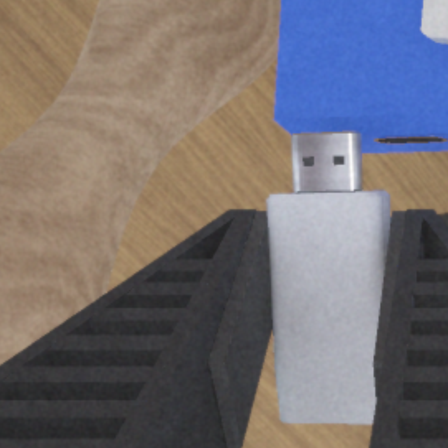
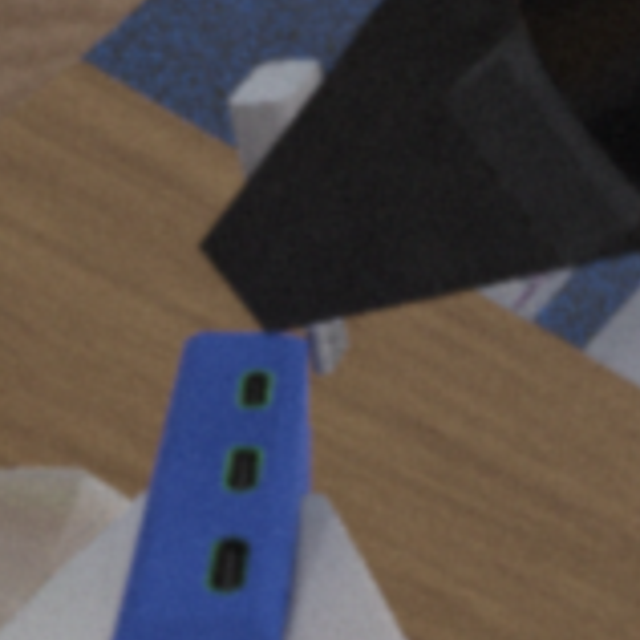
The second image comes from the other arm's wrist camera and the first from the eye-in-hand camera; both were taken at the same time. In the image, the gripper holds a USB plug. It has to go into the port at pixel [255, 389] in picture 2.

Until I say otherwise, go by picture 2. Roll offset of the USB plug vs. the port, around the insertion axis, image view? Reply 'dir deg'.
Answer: cw 13
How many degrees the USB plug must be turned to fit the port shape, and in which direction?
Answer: 13° counterclockwise
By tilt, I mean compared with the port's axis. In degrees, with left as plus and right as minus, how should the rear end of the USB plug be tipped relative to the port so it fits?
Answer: -10°
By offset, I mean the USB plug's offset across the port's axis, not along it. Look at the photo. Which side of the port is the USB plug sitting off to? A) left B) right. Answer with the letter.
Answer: B
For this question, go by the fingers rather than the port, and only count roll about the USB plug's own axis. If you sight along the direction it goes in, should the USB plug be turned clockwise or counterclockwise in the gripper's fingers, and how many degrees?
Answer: Clockwise, 9 degrees
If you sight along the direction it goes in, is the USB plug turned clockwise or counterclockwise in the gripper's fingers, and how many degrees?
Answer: Counterclockwise, 9 degrees
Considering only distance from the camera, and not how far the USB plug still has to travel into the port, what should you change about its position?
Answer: Move it closer to the camera
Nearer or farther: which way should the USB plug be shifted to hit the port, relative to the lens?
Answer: Nearer
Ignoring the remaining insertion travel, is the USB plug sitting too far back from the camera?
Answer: Yes.
